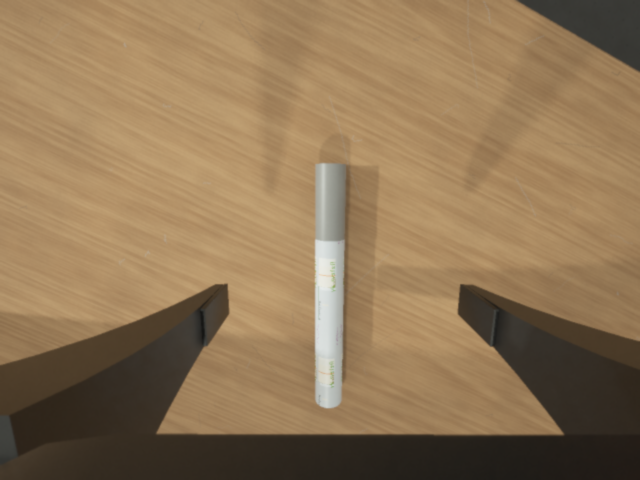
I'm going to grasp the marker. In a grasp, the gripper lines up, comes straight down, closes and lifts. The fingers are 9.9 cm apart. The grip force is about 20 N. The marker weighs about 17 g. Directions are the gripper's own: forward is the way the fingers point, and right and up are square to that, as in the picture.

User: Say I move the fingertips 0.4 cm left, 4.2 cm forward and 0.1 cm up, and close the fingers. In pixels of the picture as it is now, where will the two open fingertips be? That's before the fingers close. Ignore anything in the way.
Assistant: (242, 268) and (418, 268)

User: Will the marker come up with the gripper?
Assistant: Yes.

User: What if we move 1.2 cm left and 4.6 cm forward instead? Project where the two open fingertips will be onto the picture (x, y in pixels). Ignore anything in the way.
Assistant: (230, 267) and (402, 267)
